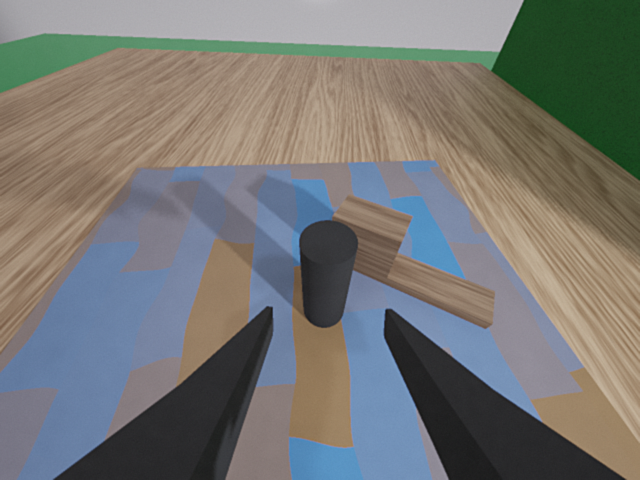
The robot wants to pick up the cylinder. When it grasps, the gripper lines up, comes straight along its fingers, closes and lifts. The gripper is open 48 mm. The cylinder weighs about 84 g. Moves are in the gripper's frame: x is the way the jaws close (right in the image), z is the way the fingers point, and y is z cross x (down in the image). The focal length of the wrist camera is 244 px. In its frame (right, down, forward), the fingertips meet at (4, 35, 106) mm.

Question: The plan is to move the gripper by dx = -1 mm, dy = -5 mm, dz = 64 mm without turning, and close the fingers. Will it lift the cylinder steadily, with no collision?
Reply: Yes.

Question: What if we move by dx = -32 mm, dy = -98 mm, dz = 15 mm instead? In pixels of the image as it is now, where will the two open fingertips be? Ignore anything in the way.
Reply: (203, 86) and (315, 89)

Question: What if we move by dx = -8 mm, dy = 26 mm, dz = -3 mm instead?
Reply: (254, 377) and (364, 379)

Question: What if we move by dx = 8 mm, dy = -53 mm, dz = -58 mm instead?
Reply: (255, 187) and (545, 194)

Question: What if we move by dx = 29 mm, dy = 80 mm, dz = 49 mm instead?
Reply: (330, 396) and (400, 397)
